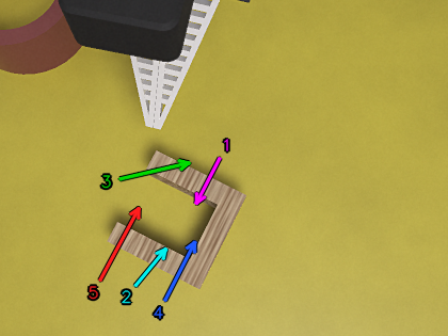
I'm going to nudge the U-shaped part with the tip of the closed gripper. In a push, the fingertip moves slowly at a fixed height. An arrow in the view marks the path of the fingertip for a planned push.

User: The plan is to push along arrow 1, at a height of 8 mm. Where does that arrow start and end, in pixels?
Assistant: From (219, 158) to (196, 202)

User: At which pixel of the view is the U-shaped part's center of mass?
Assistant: (186, 224)

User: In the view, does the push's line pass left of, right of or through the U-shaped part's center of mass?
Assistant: Through it

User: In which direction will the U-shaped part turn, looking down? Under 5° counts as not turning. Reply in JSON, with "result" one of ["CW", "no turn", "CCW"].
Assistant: {"result": "no turn"}
